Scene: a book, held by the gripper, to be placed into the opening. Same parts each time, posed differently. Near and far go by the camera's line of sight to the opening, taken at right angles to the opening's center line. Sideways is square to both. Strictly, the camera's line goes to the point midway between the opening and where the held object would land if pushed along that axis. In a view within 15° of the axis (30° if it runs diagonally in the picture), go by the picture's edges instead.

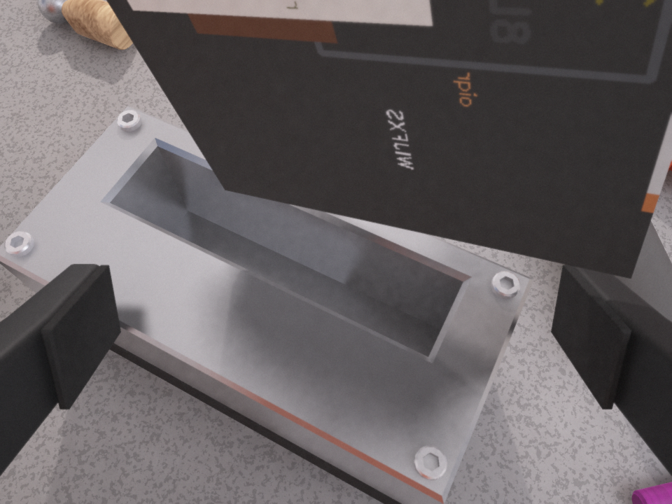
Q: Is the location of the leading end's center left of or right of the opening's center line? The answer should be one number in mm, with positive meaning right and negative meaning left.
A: 30.5
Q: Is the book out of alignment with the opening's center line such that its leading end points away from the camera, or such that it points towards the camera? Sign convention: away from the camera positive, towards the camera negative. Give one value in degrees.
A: -7
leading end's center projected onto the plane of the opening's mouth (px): (403, 243)

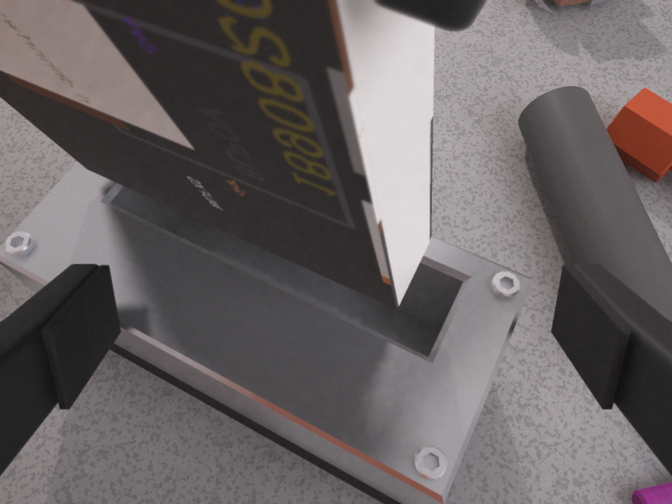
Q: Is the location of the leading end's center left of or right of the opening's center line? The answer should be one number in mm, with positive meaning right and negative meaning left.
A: -4.9
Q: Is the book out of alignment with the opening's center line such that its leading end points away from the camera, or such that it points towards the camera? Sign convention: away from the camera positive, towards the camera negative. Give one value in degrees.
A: 6
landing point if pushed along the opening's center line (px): (252, 218)

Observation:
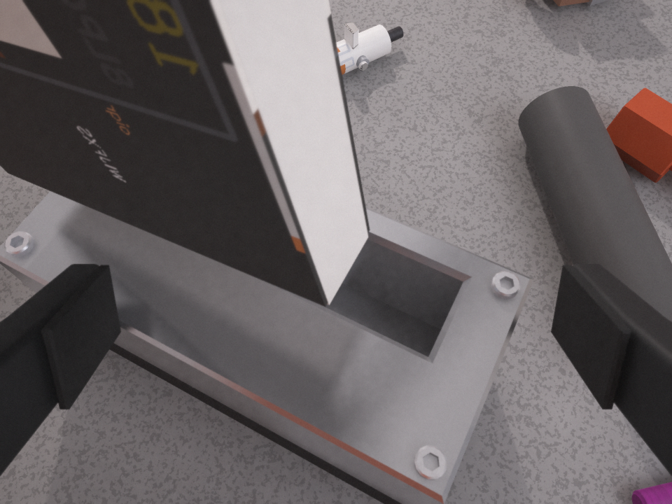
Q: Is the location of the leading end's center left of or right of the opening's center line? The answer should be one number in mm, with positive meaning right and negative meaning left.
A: -19.6
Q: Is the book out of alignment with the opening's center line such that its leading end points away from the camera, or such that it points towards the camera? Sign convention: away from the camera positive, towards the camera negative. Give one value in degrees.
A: -7
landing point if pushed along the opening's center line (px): (193, 242)

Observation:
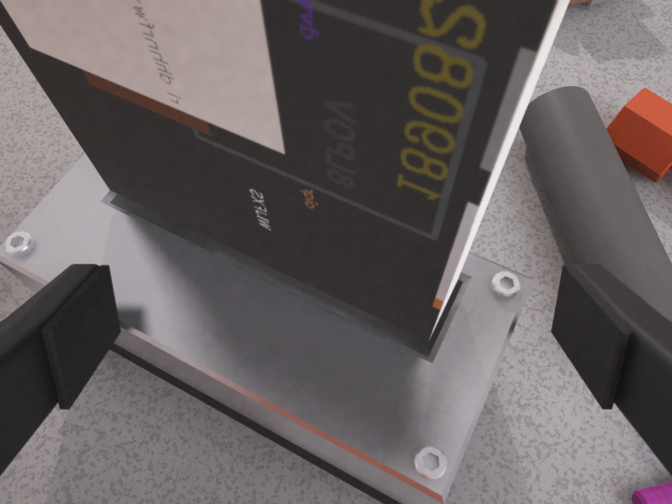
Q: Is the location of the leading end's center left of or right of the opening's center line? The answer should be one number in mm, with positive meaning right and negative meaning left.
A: 0.0
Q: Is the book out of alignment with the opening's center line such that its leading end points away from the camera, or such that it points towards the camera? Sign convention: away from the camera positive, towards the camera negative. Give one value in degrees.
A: 0
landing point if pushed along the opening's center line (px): (277, 237)

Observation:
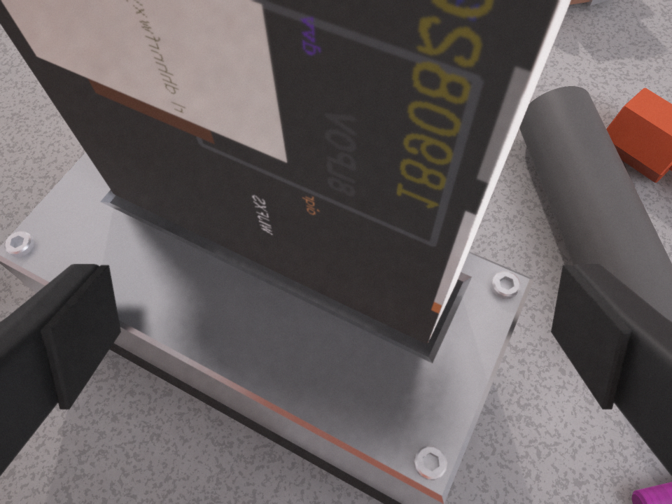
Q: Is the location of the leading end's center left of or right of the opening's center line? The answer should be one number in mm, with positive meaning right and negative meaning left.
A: 0.1
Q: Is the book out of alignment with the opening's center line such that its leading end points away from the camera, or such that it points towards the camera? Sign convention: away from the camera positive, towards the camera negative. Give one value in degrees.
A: 0
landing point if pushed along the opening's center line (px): (278, 236)
